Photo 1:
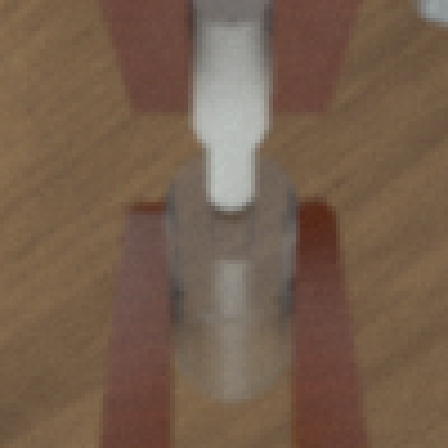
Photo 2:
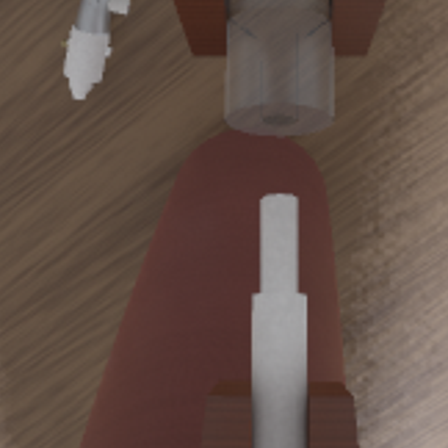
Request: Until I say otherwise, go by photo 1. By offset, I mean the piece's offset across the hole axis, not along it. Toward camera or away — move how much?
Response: 5 mm away from the camera.
